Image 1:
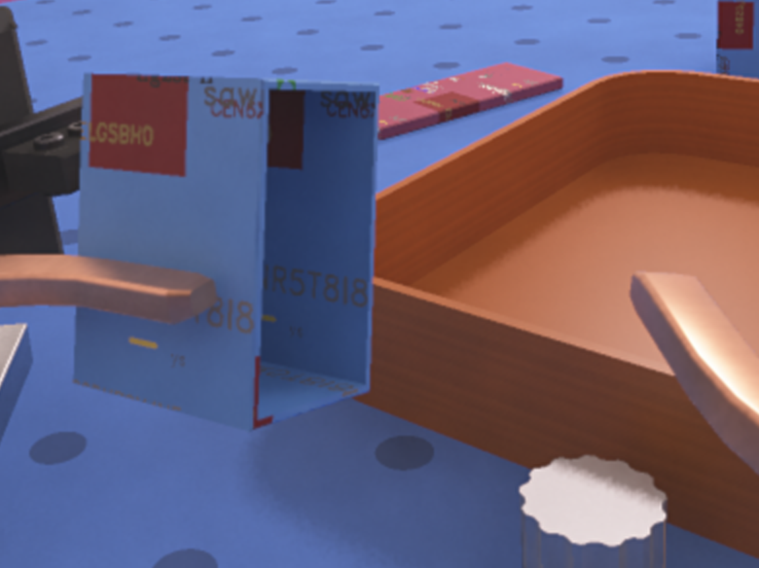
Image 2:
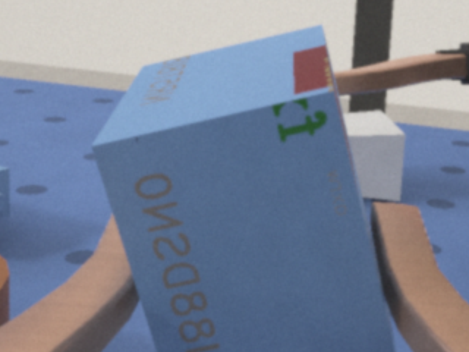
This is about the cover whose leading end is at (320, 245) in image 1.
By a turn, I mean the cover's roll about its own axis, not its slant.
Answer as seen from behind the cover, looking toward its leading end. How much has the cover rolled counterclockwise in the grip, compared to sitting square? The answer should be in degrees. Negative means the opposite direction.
+17

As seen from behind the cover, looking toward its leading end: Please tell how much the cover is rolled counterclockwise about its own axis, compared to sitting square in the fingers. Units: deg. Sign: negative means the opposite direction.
+17

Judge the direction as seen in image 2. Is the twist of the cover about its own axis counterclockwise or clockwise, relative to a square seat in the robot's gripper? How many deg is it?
Counterclockwise, 17 deg

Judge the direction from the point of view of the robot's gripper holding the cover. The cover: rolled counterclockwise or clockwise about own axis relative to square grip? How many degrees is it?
Counterclockwise, 17 deg
